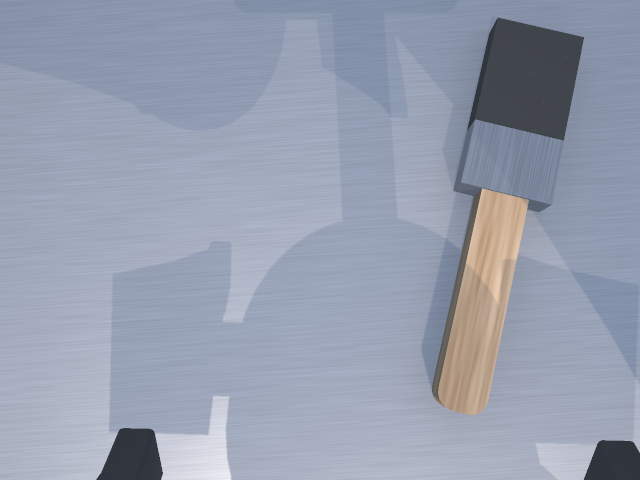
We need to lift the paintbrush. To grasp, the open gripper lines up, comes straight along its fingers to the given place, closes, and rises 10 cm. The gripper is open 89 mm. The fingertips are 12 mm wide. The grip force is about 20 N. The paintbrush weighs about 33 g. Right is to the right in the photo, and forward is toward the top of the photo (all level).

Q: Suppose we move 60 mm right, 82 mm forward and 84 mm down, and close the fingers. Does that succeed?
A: Yes.

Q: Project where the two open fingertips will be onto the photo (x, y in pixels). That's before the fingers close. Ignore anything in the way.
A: (391, 181) and (625, 185)

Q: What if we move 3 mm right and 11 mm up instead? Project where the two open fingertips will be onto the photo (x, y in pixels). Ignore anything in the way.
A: (158, 463) and (632, 475)

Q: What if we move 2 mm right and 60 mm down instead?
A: (222, 412) and (505, 419)
